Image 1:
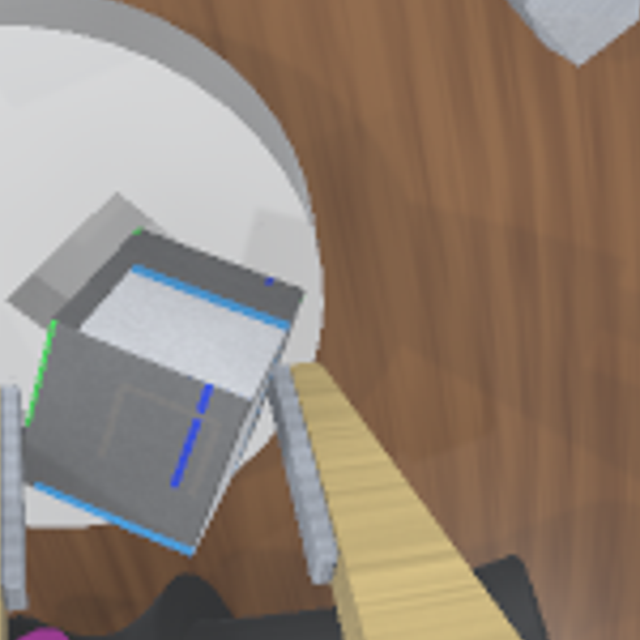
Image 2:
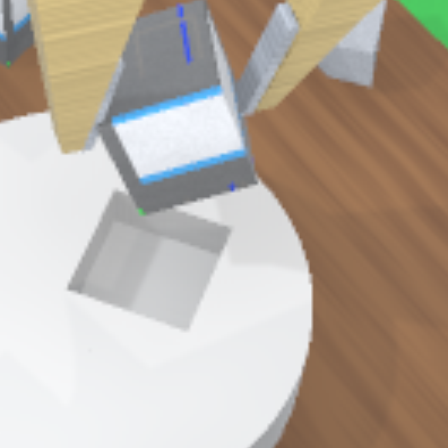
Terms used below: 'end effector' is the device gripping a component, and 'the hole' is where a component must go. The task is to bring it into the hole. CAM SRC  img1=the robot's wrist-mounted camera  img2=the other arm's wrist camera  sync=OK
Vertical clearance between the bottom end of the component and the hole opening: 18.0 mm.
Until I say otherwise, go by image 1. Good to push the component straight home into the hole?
No. Tilt the component's back end 16° right and 6° to the far side, pivoting on its leading end. Turn it 28° clockwise, as seen from its back end. Shift the component 9.6 mm left and 7.9 mm to the far side. Then push it straight in.

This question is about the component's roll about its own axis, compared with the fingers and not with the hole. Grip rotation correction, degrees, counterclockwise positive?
+17°

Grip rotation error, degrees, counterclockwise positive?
-17°

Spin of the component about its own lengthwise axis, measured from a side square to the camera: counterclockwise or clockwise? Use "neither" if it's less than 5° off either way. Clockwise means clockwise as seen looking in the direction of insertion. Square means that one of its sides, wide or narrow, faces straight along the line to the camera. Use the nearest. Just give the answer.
Counterclockwise
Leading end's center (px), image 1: x=198, y=331
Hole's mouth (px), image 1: x=124, y=298
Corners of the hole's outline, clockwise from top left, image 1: x=4, y=300, x=116, y=191, x=247, y=295, x=132, y=394
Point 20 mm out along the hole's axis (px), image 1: x=112, y=387
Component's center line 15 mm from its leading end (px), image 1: x=158, y=392
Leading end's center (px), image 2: x=191, y=154
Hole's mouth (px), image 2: x=150, y=258
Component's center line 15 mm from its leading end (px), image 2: x=168, y=102
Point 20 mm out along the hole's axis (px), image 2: x=152, y=197
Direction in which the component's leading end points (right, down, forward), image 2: [0.37, 0.48, 0.79]
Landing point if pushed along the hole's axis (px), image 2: x=187, y=211
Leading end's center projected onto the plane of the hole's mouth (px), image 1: x=200, y=254

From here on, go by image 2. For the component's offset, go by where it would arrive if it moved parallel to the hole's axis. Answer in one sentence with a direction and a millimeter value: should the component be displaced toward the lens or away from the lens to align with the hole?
It should be displaced 10.7 mm toward the lens.

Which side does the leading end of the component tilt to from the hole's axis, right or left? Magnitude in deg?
17° right

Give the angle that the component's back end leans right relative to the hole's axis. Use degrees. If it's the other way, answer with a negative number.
-17
